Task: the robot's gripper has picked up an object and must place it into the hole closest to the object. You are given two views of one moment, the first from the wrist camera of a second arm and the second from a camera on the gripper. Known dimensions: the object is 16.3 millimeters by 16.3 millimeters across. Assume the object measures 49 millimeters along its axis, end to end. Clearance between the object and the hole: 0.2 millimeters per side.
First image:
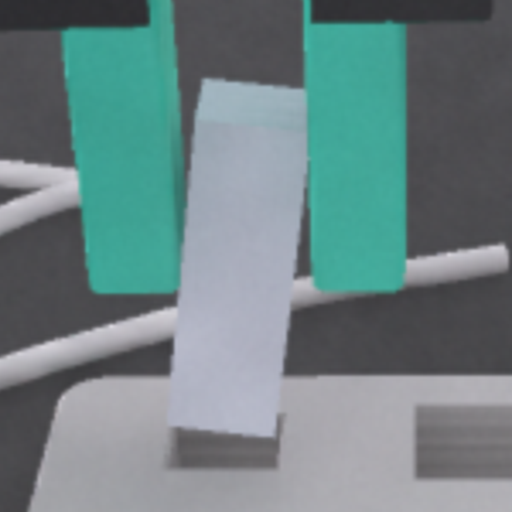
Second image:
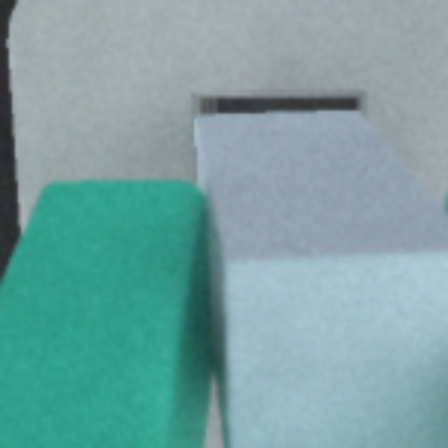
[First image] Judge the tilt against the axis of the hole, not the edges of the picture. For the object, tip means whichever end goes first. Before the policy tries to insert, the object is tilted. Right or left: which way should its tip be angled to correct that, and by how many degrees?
Right, 8 degrees

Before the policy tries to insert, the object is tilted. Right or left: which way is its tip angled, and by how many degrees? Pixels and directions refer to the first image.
Left, 8 degrees

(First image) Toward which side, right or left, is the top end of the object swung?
right
